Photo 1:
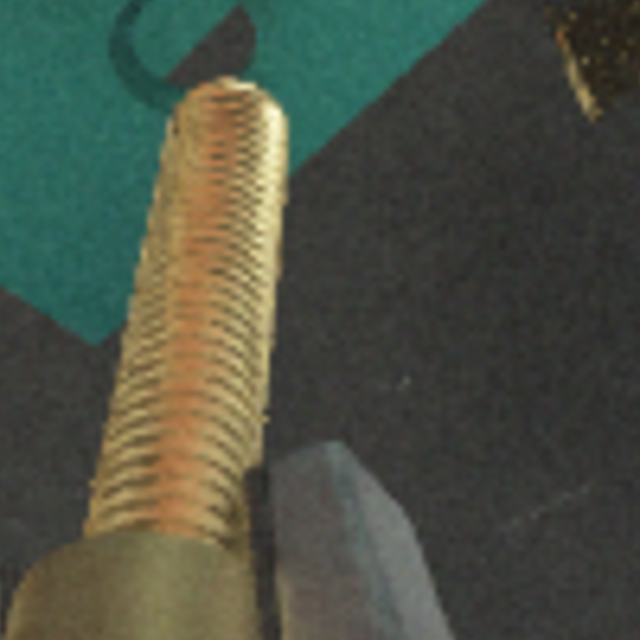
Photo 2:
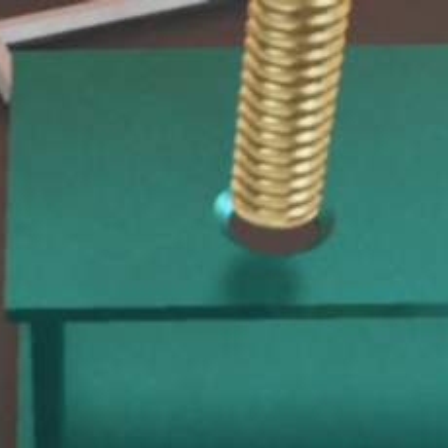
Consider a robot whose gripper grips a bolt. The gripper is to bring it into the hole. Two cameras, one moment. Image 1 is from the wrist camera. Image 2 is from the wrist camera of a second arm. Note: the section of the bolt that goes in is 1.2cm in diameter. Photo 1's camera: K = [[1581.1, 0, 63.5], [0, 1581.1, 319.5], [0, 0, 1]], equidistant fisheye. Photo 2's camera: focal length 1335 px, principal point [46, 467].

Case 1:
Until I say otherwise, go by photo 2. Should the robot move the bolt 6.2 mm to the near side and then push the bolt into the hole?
No. That move goes the wrong way. Swing the bolt's rear end 6° to the near side, pivoting on its tip. Move the bolt 6.2 mm to the far side. Then push it straight in.
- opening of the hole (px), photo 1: [193, 48]
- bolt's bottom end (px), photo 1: [229, 129]
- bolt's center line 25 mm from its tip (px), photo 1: [208, 272]
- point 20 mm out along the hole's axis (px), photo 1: [191, 162]
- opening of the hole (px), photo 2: [274, 215]
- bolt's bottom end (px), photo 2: [274, 205]
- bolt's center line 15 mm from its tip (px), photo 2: [286, 103]
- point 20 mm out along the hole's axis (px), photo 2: [292, 94]
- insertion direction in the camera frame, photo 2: [0.02, 0.63, 0.78]
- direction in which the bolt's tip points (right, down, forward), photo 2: [0.01, 0.71, 0.70]
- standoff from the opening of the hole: 6.9 mm
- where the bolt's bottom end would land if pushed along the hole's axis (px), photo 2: [268, 244]
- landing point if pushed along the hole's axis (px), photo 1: [228, 92]
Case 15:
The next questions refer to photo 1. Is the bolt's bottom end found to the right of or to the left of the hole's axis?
right
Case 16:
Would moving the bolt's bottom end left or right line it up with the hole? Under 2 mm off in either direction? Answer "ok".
left
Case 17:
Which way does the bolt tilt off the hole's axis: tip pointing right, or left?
right
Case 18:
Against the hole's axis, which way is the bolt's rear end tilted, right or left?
left
